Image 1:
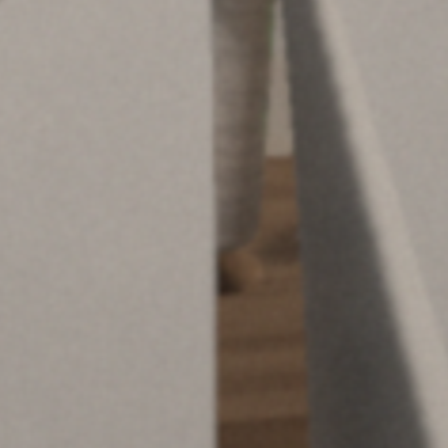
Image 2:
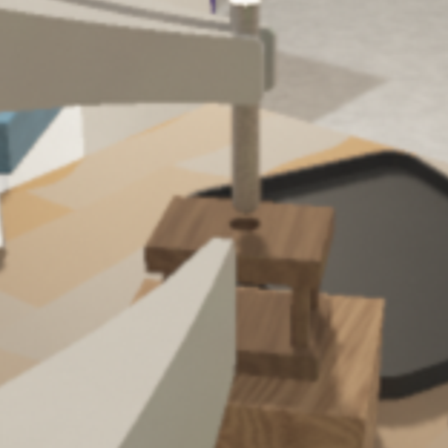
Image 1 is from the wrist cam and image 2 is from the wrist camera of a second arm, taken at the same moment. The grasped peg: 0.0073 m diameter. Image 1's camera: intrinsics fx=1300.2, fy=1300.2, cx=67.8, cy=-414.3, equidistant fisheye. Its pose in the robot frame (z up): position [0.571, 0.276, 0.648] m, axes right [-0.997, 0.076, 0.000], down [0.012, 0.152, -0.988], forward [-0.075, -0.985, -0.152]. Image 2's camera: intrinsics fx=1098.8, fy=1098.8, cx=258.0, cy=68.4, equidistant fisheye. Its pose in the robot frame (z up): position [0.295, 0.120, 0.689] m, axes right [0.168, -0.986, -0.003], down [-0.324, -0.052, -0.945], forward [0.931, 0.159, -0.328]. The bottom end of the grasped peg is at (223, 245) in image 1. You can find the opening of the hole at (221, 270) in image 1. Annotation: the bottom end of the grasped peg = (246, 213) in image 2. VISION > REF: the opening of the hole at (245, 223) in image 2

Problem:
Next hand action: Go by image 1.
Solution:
It's lined up and straight, so slide it straight in.
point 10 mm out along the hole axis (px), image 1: (226, 197)
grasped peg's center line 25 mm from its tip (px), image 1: (236, 44)
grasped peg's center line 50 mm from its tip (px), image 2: (245, 28)
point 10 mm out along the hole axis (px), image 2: (244, 189)
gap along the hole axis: 3 mm
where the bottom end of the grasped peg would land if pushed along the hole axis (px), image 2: (246, 224)
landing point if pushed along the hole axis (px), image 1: (221, 268)
